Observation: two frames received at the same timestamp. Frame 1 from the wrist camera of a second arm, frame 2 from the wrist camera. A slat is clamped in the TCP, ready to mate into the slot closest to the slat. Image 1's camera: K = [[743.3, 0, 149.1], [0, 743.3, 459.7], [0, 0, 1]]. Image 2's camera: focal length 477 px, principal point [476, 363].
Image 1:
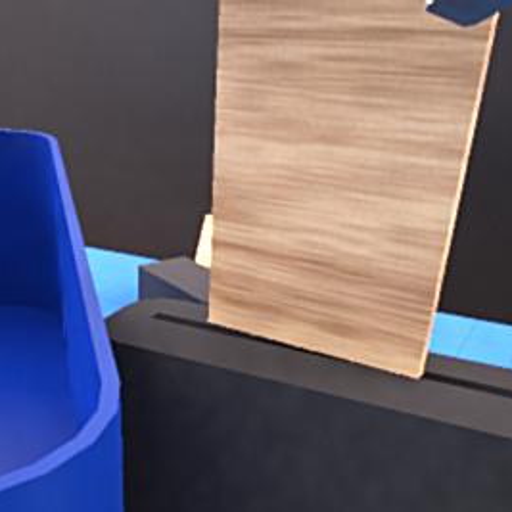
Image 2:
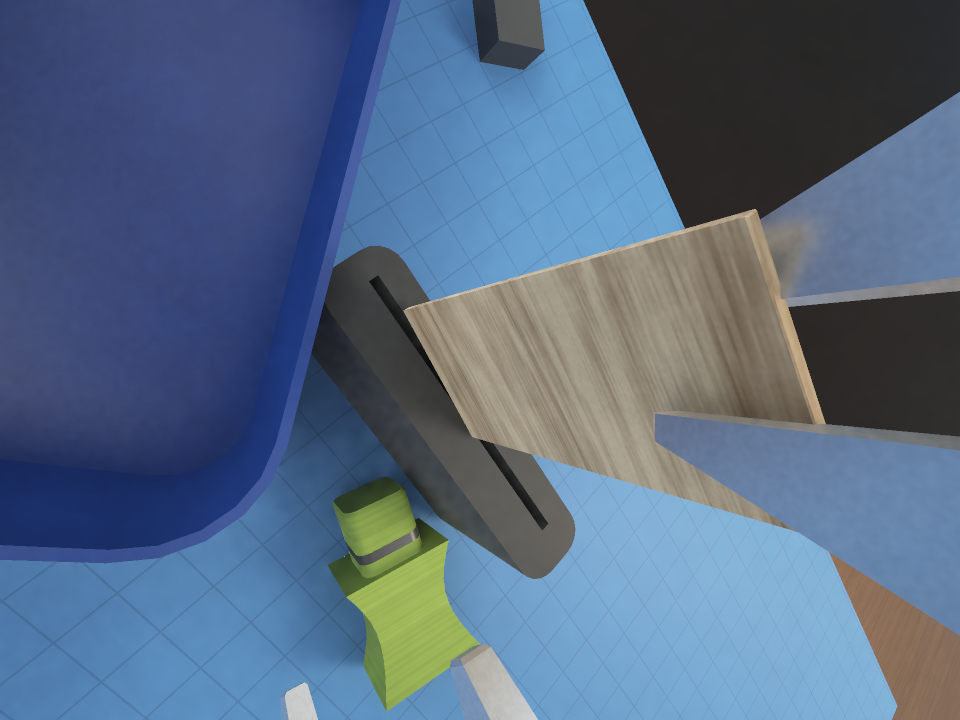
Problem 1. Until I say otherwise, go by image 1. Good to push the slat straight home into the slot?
No. Roll the slat 6° counterclockwise, as seen from its back end. Move the slat 10.2 mm left and 3.4 mm farther from the camera. Then push it straight in.
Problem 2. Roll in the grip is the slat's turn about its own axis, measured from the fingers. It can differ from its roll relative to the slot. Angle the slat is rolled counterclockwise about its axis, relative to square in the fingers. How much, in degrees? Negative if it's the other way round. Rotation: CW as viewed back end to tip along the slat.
31
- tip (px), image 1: [307, 347]
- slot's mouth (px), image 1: [251, 336]
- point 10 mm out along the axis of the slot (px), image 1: [255, 284]
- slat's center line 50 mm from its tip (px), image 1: [344, 27]
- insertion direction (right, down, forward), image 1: [0.00, 0.84, 0.54]
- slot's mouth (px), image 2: [418, 344]
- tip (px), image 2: [441, 374]
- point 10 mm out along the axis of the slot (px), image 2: [433, 342]
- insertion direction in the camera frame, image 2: [-0.49, 0.00, 0.87]
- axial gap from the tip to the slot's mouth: 0.2 mm
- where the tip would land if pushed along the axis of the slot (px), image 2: [441, 374]
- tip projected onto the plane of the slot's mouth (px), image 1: [307, 348]
